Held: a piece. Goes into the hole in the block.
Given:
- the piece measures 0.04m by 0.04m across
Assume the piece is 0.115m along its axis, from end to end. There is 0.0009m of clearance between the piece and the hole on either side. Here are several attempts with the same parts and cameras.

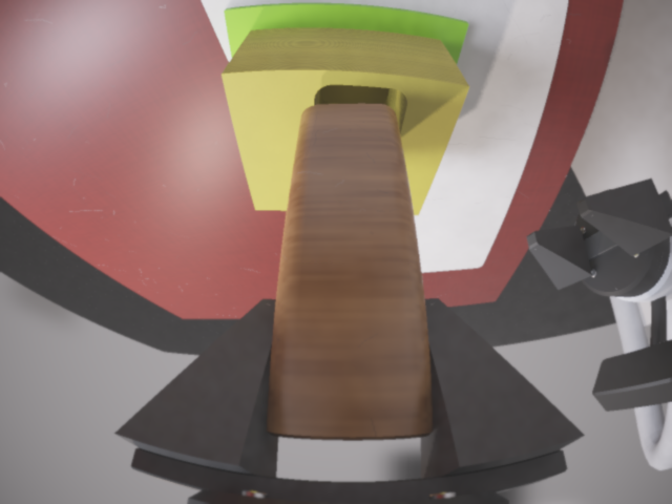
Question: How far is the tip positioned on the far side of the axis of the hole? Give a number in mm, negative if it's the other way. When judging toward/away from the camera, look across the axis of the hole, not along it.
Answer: 0.3
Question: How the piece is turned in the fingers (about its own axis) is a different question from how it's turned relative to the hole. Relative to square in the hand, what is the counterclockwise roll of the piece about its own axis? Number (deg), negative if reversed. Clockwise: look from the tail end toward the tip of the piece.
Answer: 0
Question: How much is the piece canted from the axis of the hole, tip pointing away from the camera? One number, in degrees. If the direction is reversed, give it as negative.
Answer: 0
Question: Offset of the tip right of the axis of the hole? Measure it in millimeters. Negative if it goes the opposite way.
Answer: -4.7
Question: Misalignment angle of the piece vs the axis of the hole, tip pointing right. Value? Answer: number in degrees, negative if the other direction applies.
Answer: 0
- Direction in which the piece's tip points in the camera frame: [0.02, -0.87, 0.49]
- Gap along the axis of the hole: 11.6 mm

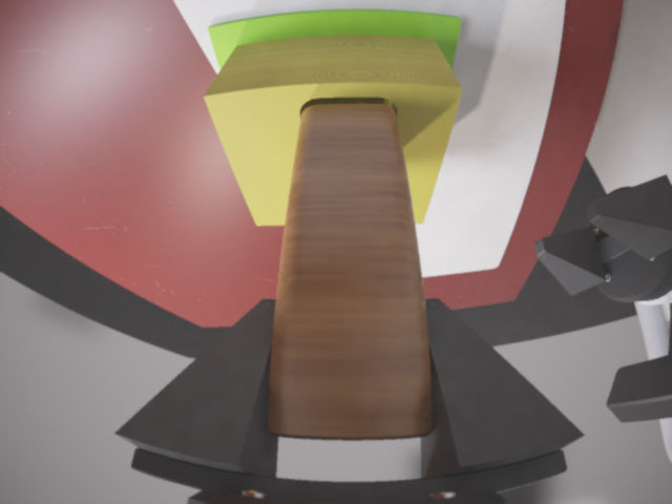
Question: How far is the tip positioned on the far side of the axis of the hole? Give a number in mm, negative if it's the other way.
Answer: 0.0
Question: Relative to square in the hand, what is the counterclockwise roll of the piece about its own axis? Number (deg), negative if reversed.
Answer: 0
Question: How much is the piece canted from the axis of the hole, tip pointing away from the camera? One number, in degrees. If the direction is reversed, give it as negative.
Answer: 0
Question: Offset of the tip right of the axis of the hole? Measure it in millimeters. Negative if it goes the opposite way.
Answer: 0.0
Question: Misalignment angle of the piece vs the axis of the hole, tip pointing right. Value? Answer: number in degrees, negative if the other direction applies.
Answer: 0
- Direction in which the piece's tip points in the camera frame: [0.02, -0.87, 0.49]
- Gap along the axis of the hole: 2.8 mm
